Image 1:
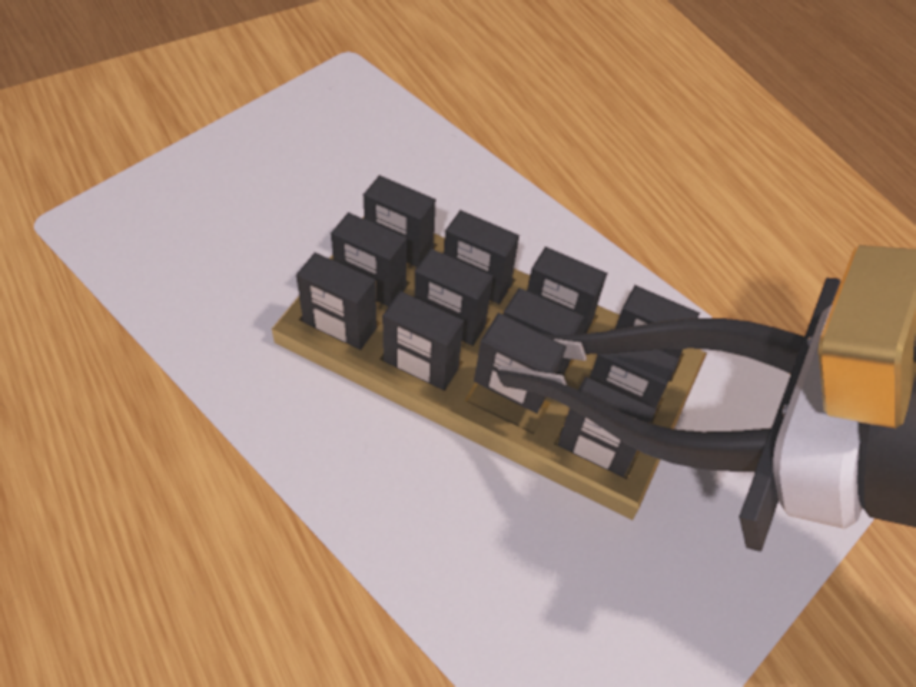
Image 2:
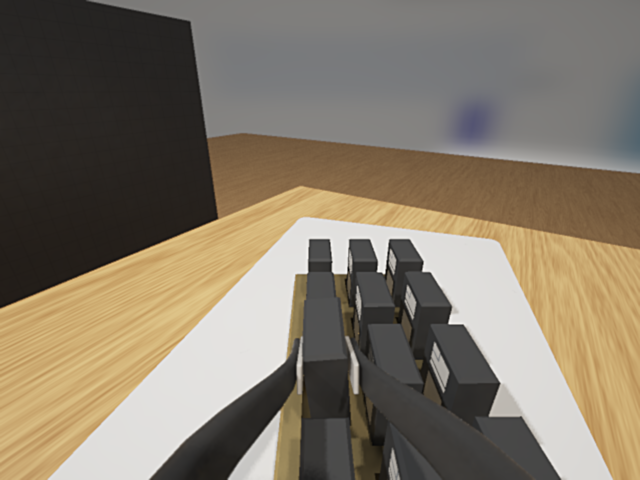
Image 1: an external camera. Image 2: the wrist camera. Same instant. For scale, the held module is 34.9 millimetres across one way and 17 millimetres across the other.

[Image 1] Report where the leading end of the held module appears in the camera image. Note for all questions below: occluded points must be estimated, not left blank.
(512, 385)
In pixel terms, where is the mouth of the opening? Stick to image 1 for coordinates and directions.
(507, 401)
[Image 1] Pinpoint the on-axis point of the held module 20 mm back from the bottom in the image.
(517, 367)
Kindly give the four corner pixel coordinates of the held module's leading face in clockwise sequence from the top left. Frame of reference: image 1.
(490, 359), (547, 388), (535, 411), (477, 381)
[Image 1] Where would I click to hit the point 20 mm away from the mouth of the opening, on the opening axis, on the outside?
(511, 380)
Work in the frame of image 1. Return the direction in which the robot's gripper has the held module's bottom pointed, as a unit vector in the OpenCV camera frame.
[-0.06, 0.47, 0.88]
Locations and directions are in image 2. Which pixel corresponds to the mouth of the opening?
(322, 407)
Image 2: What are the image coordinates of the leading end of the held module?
(330, 393)
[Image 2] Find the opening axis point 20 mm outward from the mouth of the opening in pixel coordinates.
(322, 378)
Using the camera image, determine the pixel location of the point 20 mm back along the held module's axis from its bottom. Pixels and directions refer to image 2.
(327, 365)
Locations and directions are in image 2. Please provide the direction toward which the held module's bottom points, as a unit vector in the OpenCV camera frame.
[0.09, 0.87, 0.49]
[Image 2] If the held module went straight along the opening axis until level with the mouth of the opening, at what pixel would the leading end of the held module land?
(330, 406)
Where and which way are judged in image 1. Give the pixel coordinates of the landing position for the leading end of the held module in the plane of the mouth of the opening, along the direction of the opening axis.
(510, 395)
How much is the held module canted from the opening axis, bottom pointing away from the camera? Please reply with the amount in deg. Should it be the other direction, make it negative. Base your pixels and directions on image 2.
4
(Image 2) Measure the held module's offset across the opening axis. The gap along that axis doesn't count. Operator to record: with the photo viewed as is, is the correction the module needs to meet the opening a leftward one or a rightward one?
Leftward
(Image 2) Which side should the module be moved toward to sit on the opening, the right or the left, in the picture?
left
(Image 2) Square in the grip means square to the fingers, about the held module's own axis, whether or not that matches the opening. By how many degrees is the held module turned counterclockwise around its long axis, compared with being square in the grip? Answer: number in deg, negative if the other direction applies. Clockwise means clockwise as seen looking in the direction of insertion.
0
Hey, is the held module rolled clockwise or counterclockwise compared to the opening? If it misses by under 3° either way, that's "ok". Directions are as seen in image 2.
ok
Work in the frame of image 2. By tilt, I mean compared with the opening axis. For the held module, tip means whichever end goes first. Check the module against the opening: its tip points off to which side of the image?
Right
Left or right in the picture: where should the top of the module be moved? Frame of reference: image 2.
Right
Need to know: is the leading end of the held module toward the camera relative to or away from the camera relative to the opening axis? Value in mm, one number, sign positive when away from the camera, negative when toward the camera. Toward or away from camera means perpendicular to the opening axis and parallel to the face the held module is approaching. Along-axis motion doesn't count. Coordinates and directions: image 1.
3.9
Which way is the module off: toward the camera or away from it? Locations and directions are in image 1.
Away from the camera, 3.9 mm.
